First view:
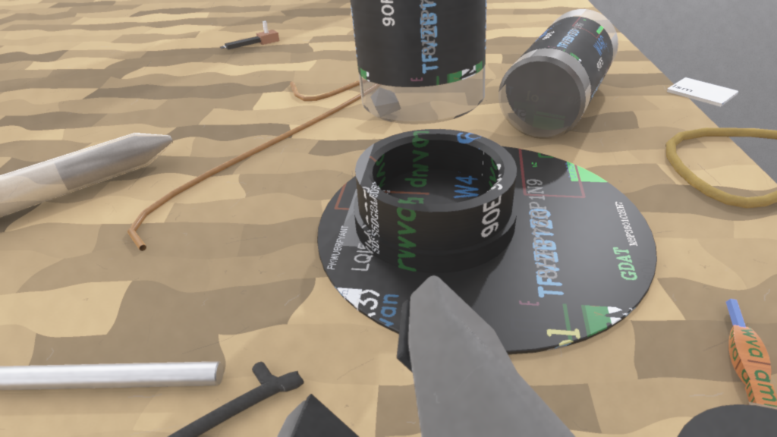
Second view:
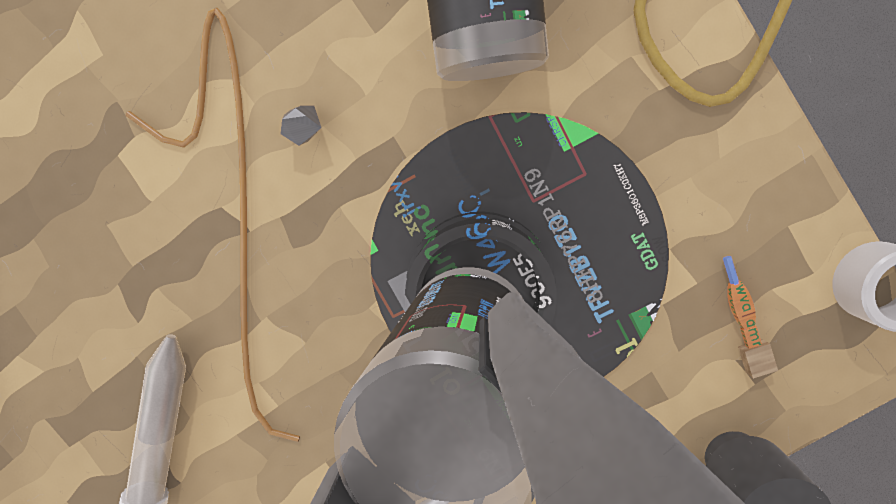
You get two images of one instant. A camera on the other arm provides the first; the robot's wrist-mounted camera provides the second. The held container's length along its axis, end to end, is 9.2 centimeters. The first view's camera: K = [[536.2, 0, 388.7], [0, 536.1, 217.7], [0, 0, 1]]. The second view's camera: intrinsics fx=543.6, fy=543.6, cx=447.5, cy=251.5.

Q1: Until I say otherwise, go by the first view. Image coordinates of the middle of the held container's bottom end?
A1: (423, 101)
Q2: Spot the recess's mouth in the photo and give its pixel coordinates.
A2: (435, 165)
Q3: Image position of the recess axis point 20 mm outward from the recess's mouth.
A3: (435, 119)
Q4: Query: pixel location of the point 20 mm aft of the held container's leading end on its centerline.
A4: (420, 46)
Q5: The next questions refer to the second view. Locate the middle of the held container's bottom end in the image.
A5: (469, 325)
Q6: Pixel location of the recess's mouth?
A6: (480, 298)
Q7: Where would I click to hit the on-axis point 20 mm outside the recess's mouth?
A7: (480, 312)
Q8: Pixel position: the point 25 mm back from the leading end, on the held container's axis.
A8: (463, 348)
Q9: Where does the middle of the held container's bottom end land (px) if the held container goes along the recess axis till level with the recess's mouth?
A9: (471, 305)
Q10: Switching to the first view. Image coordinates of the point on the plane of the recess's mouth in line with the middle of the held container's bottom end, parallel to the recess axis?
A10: (423, 165)
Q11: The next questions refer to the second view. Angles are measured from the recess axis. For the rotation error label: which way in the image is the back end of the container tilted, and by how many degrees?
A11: Left, 3.4°
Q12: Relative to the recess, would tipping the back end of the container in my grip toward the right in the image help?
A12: Yes
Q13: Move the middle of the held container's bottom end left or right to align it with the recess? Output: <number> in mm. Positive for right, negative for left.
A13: 3.7
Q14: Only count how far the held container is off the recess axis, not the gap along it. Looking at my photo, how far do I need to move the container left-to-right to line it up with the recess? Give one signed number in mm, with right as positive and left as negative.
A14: +3.7 mm
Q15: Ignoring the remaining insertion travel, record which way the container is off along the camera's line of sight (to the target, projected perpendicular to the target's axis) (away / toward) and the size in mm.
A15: Away, 2.9 mm
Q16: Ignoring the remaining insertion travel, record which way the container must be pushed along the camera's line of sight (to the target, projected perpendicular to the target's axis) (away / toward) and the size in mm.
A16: Toward, 2.9 mm
